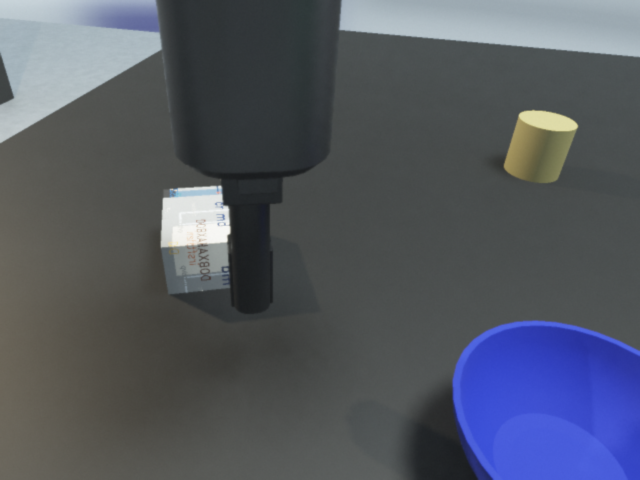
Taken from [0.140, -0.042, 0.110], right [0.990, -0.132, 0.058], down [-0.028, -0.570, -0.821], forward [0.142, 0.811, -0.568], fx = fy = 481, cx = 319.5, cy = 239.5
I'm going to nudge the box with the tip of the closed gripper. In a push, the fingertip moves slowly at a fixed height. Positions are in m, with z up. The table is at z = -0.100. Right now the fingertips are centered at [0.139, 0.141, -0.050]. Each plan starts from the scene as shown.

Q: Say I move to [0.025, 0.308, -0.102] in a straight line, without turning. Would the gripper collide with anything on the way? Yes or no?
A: Yes

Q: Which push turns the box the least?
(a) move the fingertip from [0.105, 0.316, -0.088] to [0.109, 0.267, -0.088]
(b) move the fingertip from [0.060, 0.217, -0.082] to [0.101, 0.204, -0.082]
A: (a)

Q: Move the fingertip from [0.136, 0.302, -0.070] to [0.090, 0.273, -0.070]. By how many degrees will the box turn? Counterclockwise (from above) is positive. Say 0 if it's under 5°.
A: 17

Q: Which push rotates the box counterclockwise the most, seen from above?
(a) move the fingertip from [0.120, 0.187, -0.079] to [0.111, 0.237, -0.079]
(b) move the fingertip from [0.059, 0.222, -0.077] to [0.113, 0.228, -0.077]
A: (b)

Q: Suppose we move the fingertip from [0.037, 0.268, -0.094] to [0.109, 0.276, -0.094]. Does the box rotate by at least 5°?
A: Yes.

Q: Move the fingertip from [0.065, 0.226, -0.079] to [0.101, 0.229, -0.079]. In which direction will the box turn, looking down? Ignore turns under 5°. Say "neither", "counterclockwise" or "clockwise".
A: counterclockwise

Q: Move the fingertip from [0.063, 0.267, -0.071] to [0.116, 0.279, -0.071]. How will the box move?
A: It slides, and turns clockwise by about 45° (seen from above).

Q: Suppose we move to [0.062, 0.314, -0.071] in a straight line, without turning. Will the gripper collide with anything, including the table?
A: Yes.

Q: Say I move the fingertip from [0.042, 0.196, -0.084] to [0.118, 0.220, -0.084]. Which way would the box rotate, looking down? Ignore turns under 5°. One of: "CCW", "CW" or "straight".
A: CCW

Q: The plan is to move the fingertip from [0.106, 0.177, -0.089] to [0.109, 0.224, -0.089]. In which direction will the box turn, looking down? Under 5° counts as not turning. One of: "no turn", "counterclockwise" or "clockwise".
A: no turn

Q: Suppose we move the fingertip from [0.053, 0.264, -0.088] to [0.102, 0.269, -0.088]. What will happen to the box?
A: It slides, and turns clockwise by about 30° (seen from above).

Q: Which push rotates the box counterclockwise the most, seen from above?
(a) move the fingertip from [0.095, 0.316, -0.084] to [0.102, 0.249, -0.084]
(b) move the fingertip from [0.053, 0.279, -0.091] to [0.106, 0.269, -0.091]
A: (a)

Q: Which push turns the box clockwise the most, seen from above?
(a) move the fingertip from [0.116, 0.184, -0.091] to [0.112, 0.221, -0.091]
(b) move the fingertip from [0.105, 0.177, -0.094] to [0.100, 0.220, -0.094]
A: (b)
